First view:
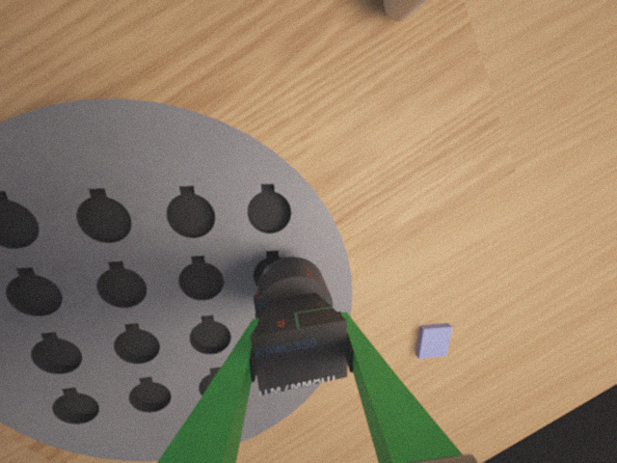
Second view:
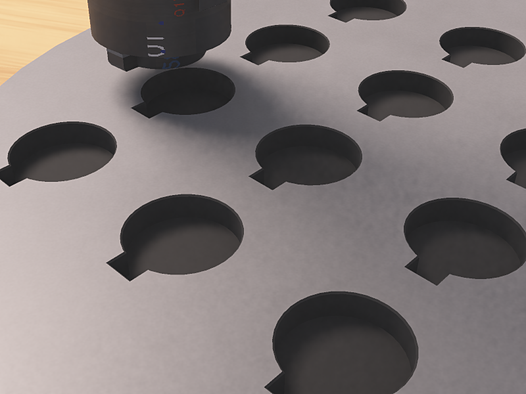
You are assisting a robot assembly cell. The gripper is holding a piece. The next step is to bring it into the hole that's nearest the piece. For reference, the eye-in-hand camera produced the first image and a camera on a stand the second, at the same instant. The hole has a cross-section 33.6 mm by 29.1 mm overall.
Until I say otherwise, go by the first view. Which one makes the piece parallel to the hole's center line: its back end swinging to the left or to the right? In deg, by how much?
left, 1.5°

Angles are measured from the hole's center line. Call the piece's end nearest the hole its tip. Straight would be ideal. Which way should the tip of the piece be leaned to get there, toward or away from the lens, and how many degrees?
Away from the lens, 2.6°

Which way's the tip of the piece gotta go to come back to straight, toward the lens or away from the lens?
Away

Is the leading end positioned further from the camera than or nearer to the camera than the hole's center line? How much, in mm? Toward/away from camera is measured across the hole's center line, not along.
further, 0.1 mm

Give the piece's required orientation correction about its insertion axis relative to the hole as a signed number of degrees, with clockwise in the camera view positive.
2.1°

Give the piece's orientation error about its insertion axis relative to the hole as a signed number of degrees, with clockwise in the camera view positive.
-2.1°
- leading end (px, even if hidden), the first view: (290, 280)
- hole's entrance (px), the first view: (274, 275)
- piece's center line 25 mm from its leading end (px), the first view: (293, 301)
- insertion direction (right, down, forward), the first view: [-0.16, -0.25, 0.96]
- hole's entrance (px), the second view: (188, 90)
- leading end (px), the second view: (163, 50)
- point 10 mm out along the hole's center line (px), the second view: (186, 61)
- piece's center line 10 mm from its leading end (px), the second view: (161, 20)
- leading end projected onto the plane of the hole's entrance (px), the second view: (165, 77)
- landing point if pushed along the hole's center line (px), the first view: (289, 274)
